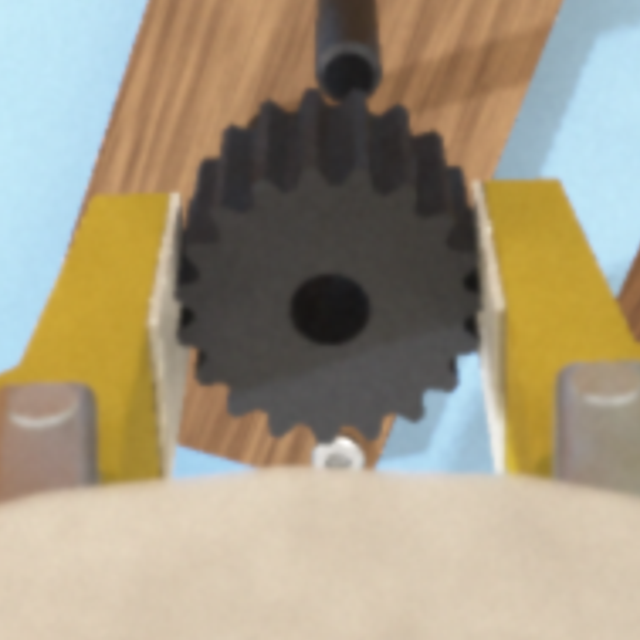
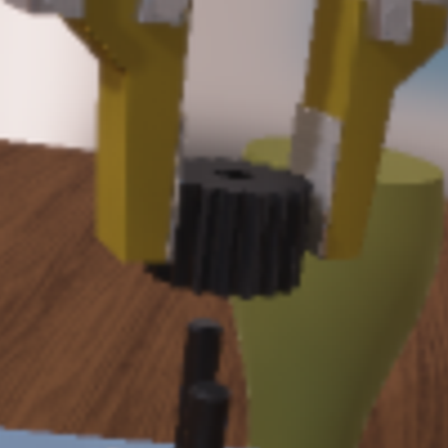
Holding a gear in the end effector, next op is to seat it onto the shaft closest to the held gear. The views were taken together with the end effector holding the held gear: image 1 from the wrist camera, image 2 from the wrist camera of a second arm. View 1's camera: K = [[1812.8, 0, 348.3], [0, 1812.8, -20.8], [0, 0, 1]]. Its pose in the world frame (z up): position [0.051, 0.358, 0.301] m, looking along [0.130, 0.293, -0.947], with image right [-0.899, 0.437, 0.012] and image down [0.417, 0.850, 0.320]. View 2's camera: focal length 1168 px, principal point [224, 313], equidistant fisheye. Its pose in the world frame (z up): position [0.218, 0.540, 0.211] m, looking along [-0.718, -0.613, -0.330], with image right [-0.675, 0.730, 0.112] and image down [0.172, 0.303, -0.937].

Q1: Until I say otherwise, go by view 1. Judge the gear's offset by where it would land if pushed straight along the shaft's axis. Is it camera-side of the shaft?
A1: No.
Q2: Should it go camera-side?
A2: Yes.
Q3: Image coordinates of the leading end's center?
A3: [329, 219]
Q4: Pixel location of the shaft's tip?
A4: [348, 76]
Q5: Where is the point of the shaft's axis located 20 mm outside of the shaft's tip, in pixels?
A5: [351, 165]
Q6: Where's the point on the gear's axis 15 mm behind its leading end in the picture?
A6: [329, 301]
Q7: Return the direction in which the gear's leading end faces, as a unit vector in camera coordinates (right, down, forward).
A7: [-0.01, -0.32, 0.95]
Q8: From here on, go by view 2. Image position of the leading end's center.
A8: [222, 273]
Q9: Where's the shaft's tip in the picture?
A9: [205, 323]
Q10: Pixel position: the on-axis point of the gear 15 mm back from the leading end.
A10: [232, 183]
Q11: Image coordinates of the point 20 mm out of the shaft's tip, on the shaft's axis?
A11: [218, 210]
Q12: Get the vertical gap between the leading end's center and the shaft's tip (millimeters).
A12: 12 mm
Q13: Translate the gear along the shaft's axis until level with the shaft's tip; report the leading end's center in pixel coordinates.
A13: [213, 342]
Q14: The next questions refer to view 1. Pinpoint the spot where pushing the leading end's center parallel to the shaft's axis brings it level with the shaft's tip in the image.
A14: [329, 163]
